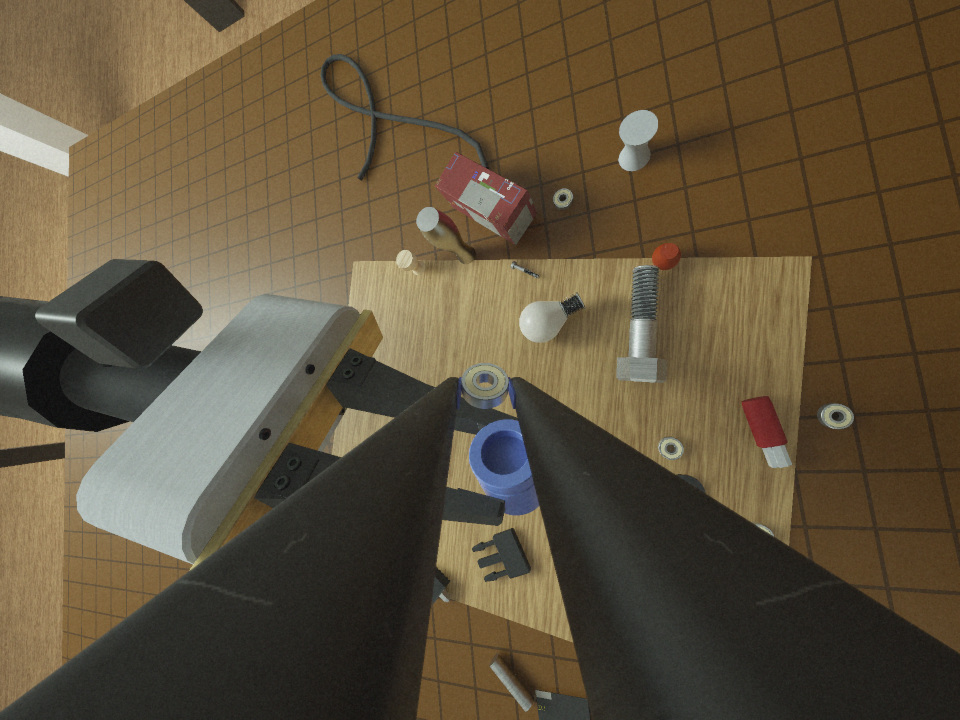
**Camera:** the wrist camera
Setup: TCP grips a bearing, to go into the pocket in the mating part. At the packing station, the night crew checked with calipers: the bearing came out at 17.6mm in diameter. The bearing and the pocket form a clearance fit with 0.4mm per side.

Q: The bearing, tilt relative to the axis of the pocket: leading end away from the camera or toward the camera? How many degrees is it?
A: Away, 4 deg
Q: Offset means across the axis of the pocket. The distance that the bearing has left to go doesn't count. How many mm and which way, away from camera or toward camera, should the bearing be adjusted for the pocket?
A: 17 mm toward the camera.
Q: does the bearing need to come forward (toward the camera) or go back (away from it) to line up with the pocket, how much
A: forward, 17 mm
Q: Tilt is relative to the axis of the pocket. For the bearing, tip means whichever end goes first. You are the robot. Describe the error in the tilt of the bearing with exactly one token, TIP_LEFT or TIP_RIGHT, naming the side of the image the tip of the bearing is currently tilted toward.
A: TIP_LEFT
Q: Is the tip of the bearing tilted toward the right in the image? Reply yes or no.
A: no
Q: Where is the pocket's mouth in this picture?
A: (504,451)
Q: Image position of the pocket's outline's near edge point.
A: (512,472)
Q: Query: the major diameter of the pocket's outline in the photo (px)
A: 48 px
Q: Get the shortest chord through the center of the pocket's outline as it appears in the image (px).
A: 43 px
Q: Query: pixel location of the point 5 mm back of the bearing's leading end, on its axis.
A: (485,381)
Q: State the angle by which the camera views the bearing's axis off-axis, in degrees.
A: 37 deg
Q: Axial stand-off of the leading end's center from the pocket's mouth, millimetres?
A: 19 mm
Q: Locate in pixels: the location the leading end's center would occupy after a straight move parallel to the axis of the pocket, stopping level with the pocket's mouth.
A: (494,415)
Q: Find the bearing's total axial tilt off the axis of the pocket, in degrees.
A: 13 deg
